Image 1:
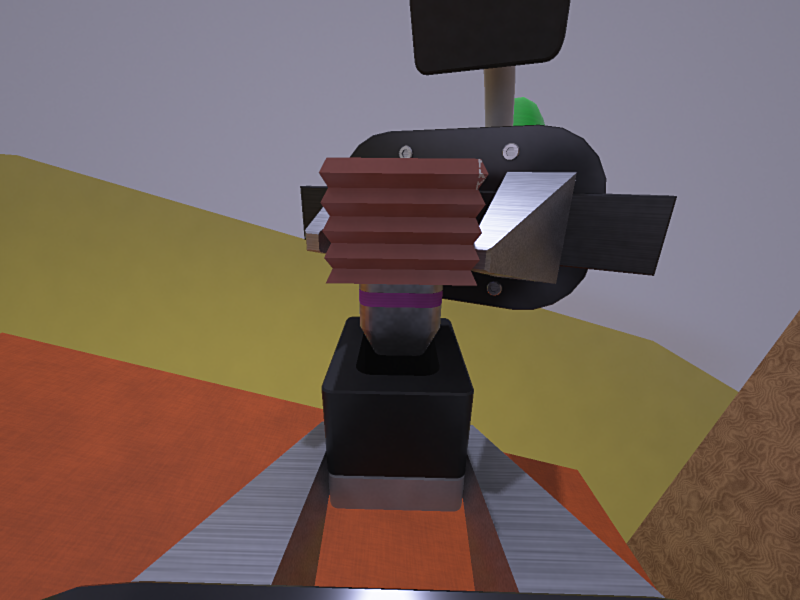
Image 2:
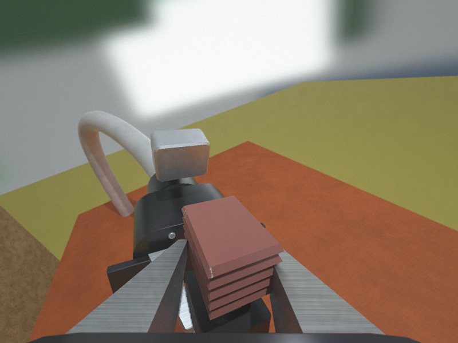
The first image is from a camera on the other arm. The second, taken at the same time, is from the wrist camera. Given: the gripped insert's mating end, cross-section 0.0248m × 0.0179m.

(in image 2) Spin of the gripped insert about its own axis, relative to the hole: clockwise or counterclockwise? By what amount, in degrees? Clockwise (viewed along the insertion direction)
0 degrees

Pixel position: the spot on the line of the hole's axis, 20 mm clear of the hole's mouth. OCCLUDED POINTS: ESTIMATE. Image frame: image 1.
(399, 269)

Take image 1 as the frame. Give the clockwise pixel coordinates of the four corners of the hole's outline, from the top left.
(365, 324), (431, 325), (441, 376), (353, 374)

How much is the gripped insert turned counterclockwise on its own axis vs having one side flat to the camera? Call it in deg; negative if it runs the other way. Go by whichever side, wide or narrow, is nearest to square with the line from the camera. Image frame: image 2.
23

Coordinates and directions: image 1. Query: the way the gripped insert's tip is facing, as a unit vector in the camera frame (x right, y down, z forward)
[-0.01, 0.94, 0.35]

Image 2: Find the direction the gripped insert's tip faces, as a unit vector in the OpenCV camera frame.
[0.00, 0.93, 0.37]

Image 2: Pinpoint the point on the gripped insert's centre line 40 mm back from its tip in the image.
(224, 226)

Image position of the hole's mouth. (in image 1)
(398, 346)

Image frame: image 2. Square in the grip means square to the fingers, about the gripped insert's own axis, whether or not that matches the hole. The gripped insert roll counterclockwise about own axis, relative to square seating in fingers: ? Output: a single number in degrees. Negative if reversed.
23

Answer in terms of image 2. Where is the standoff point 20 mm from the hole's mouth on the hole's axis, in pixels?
(223, 261)

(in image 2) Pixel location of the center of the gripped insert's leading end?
(224, 294)

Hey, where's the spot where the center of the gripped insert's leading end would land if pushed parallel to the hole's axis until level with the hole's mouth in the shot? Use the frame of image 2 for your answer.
(224, 296)

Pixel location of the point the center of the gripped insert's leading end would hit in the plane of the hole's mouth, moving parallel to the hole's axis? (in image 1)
(399, 342)

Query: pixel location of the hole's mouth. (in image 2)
(223, 291)

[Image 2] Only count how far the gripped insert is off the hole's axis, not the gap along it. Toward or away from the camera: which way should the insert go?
Away from the camera

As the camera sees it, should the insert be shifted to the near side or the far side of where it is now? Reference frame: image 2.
the far side

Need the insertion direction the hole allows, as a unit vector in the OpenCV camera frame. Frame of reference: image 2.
[0.00, 0.93, 0.37]

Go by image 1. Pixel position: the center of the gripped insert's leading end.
(399, 339)
